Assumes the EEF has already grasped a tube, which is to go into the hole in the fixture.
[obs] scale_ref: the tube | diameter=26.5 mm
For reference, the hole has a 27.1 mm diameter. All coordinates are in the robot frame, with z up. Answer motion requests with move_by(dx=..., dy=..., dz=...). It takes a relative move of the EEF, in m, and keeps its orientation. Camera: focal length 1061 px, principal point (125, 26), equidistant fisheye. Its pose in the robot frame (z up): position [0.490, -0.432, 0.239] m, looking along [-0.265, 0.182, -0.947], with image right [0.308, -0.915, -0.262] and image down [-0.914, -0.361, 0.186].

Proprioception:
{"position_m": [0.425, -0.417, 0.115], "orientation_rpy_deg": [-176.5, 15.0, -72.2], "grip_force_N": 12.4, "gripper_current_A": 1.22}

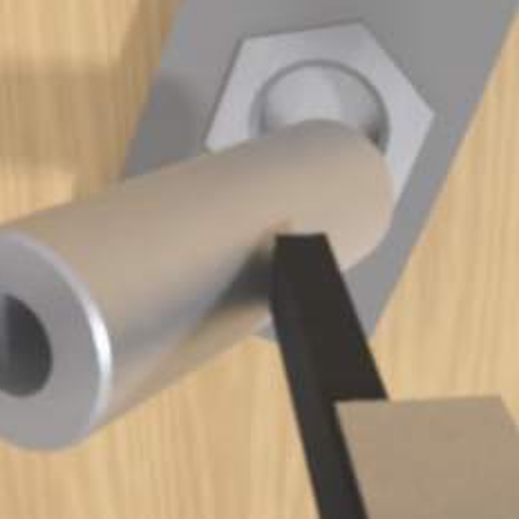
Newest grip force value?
12.4 N

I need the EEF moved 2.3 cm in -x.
move_by(dx=-0.023, dy=0.000, dz=0.000)
